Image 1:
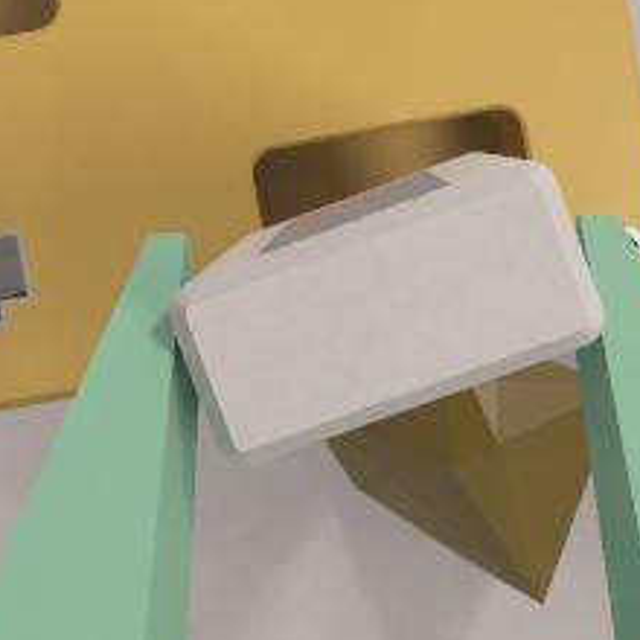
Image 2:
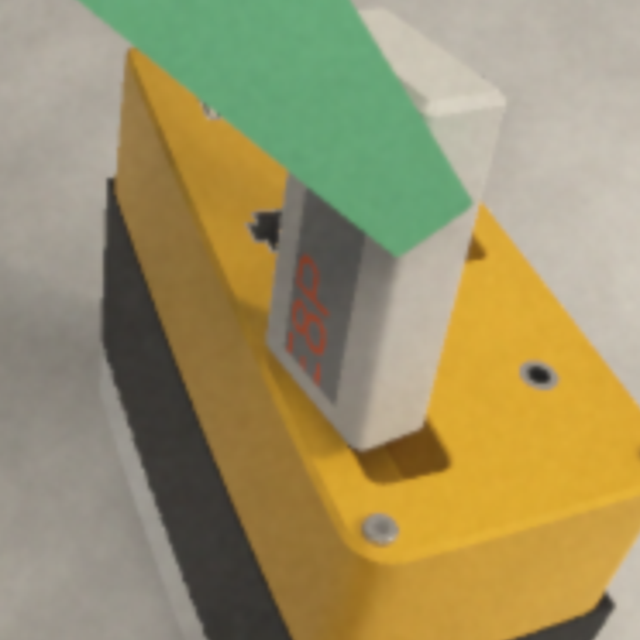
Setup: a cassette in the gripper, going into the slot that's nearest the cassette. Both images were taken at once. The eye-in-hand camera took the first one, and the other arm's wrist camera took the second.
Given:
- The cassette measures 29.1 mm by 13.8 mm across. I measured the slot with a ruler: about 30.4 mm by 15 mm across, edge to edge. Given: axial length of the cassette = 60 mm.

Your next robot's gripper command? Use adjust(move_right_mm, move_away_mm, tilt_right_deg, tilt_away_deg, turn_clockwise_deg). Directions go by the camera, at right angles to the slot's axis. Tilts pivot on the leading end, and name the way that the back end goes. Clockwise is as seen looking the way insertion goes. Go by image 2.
adjust(6.3, 0.8, 3, -3, 10)
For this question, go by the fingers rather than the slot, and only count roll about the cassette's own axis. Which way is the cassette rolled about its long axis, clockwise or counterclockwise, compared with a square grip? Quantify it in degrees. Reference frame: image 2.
Counterclockwise, 17.9°
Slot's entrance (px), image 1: [395, 196]
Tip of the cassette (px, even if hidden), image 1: [381, 252]
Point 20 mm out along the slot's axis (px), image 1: [410, 198]
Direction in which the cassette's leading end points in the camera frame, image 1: [0.05, -0.07, 1.00]
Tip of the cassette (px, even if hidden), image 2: [341, 387]
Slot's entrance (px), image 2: [376, 407]
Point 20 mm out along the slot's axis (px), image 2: [400, 319]
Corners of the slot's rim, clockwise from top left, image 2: [301, 351], [380, 338], [456, 466], [371, 485]
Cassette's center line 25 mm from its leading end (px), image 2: [363, 264]
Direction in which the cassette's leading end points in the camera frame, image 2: [-0.23, 0.80, 0.56]
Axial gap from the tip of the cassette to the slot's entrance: 3.2 mm
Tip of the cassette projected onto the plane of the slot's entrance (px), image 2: [338, 400]
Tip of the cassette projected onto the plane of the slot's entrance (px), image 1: [379, 251]
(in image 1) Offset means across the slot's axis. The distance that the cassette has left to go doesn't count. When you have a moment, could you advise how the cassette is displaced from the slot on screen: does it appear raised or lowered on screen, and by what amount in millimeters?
Lowered, 6.1 mm
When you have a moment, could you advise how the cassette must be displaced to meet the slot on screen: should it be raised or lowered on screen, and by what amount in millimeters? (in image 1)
Raised, 6.1 mm
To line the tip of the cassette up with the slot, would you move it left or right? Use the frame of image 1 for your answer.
Right
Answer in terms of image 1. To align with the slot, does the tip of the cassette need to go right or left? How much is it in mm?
Right, 1.8 mm
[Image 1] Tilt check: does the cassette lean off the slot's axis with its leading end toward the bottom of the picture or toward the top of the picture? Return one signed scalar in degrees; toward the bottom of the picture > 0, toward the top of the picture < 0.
-1.6
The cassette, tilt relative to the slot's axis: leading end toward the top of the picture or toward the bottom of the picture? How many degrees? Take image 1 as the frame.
Up, 1.6°
